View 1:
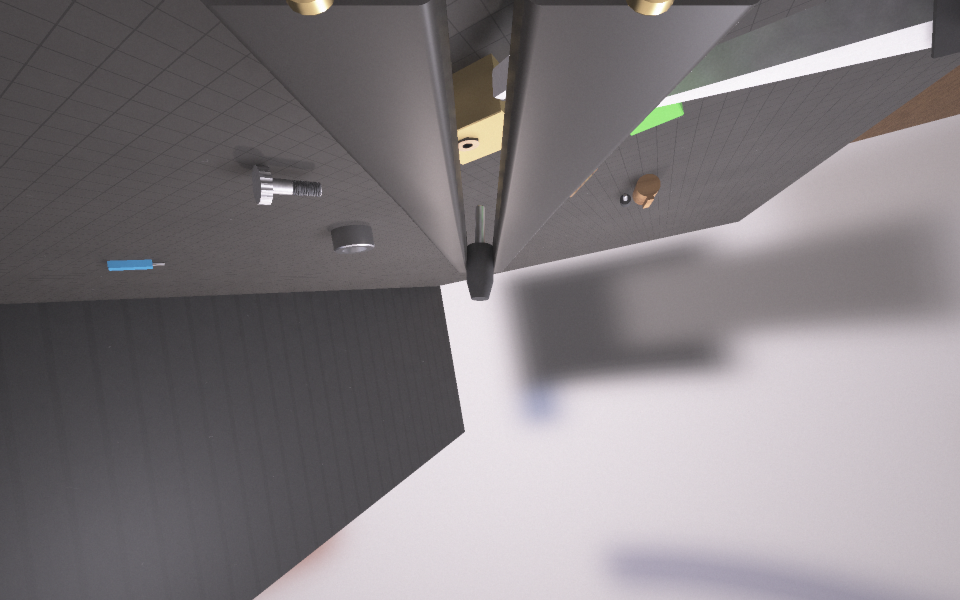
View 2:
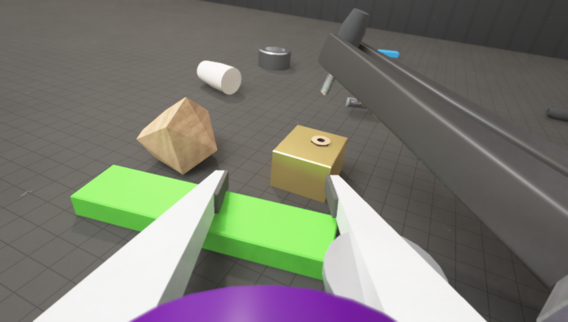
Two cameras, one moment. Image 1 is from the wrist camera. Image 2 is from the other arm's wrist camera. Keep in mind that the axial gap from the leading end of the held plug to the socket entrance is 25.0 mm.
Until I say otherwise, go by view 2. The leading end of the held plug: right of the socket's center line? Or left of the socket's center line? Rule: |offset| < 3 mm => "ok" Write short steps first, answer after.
Tip at (323, 93), socket at (320, 140)
Gap along the axis ≈ 25.0 mm
Pushed straight in, it lands at (316, 138)
Its miss has a component of 4.2 px left
Scale that way ≈ 1.9 px/mm
Offset = 4.2 / 1.9 = 2.2 mm
=> ok
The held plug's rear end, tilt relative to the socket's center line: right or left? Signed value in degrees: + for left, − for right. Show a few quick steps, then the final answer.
Tip at (323, 93)
30 mm back along its center line: (351, 33)
If it were straight, that would be at (334, 28)
The difference has a component of 18.0 px right
At about 2.29 px/mm, that's 18.0 / 2.29 = 7.9 mm
Its rear end leans asin(7.9 / 30) = 15° that way, so its tip points left
=> -15
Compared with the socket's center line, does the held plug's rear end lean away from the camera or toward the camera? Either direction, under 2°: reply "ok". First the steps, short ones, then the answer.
If it were straight, the held plug would be seen about 71° from end-on
It's seen about 71° from end-on
Its rear end leans 71 - 71 = 0°
=> ok
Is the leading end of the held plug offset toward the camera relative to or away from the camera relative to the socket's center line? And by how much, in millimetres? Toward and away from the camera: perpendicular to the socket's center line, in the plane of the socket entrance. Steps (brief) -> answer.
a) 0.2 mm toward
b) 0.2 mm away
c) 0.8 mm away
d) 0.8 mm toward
View 2: tip at (323, 93), socket at (320, 140)
View 1: tip at (480, 206), socket at (467, 145)
Let g be the gap along the axis, d the offset away from view 2's camera, and s the offset to the right in view 2
s ≈ -2.2 mm
In view 2 it looks 22.6 mm out along the axis: 0.89 g + 0.46 d = 22.6
In view 1 it looks 0.8 mm across the axis (right is positive): -0.77 d - 0.64 s = 0.8
Solving: g = 25.0 mm, d = 0.8 mm
=> c
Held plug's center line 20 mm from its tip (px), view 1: (480, 251)
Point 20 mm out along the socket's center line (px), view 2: (326, 104)
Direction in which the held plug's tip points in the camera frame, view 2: [-0.34, 0.77, 0.54]
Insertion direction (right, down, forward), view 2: [-0.09, 0.85, 0.53]
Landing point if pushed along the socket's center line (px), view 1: (469, 147)
